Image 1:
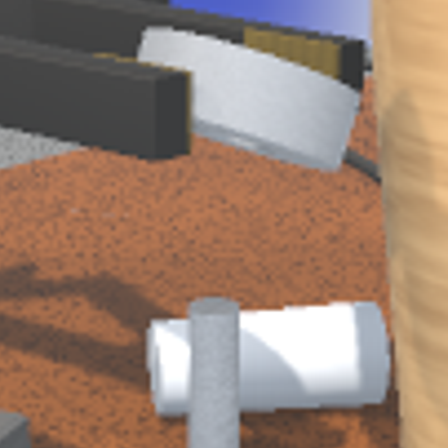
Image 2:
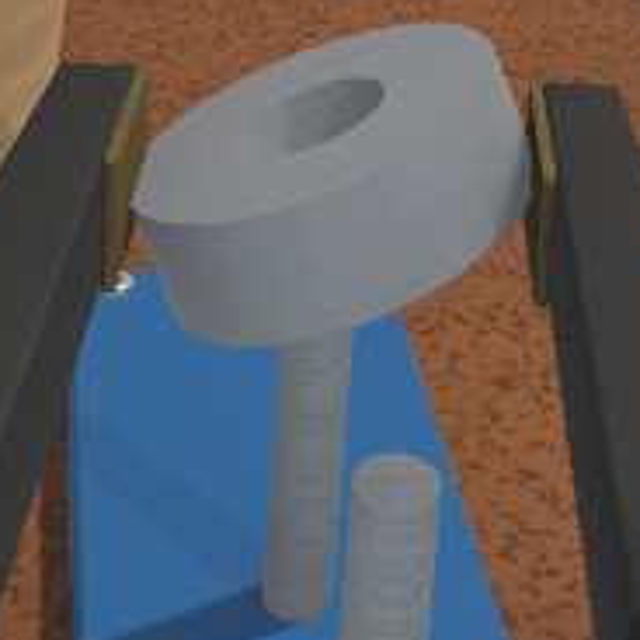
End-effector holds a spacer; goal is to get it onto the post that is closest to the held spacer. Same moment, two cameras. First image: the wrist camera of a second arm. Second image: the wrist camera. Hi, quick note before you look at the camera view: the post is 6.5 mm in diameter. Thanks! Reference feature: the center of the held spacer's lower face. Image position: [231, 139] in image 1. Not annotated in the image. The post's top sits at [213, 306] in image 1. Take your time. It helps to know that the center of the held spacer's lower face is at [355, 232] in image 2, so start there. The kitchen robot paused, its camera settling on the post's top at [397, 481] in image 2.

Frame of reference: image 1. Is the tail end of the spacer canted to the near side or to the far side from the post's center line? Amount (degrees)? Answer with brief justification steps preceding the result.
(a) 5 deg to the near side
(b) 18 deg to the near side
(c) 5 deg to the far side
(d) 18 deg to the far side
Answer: If it were straight, the spacer would be seen about 76° from end-on
It's seen about 94° from end-on
Its tail end leans 94 - 76 = 18° to the far side, so its lower end points to the near side
So: d
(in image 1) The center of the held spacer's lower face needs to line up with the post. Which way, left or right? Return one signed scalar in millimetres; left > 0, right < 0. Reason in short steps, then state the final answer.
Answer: Lower end at [231, 139], post at [213, 306]
Gap along the axis ≈ 19.9 mm
Pushed straight on, it lands at [231, 295]
Its miss has a component of 17.1 px right
Scale that way ≈ 7.97 px/mm
Offset = 17.1 / 7.97 = 2.1 mm
So: 2.1
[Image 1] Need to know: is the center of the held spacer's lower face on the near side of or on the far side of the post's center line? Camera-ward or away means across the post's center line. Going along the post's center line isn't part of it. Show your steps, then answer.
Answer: Image 1: lower end at [231, 139], post at [213, 306]
Image 2: lower end at [355, 232], post at [397, 481]
Let g be the gap along the axis, d the offset away from image 1's camera, and s the offset to the right in image 1
s ≈ 2.2 mm
In image 1 it looks 20.1 mm out along the axis: 0.94 g + 0.35 d = 20.1
In image 2 it looks -4.4 mm across the axis (right is positive): -0.74 d - 0.68 s = -4.4
Solving: g = 19.9 mm, d = 3.9 mm
So: Far side
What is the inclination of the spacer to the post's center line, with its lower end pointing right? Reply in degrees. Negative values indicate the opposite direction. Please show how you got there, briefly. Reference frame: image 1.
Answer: Lower end at [231, 139]
10 mm back along its center line: [255, 57]
If it were straight, that would be at [231, 54]
The difference has a component of 24.4 px right
At about 8.43 px/mm, that's 24.4 / 8.43 = 2.9 mm
Its tail end leans asin(2.9 / 10) = 17° that way, so its lower end points left
So: -17
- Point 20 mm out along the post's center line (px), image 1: [213, 147]
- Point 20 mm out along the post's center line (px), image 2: [419, 229]
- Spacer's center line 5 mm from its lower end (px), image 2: [331, 169]
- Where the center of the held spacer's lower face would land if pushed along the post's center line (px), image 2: [335, 485]
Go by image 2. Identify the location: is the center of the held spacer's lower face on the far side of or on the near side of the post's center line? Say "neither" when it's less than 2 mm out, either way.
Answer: neither
